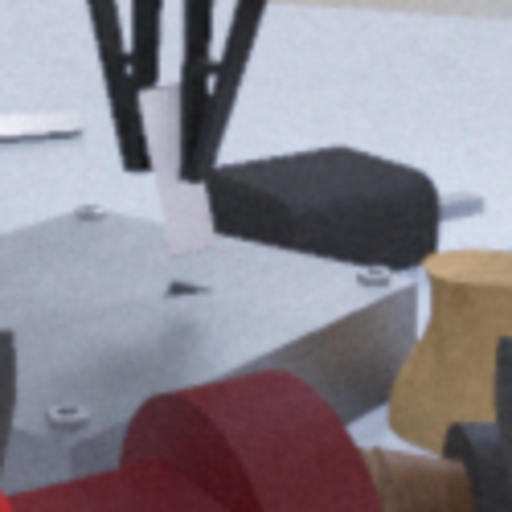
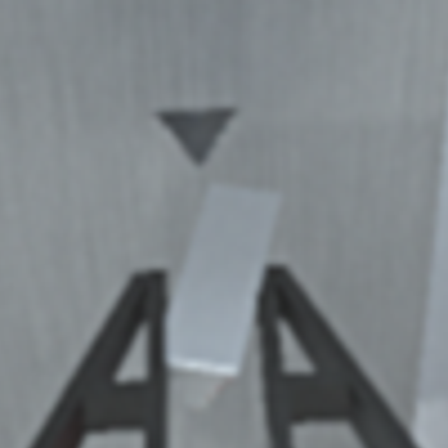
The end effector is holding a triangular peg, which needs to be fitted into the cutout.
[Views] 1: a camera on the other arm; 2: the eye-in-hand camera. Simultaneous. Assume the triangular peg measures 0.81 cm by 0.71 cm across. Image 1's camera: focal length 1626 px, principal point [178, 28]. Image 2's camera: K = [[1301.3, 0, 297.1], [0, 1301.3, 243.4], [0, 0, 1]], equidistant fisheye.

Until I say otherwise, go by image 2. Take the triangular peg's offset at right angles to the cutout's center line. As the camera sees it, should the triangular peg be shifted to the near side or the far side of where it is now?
the near side
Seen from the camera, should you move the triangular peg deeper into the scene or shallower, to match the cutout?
Shallower
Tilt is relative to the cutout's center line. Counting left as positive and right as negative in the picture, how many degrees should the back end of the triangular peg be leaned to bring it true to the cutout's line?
-14°
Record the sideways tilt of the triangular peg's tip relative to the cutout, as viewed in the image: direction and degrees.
Right, 14°
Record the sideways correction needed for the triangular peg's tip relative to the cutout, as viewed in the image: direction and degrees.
Left, 14°
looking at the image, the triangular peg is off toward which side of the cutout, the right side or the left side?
the right side
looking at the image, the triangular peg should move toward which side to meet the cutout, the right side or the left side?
the left side
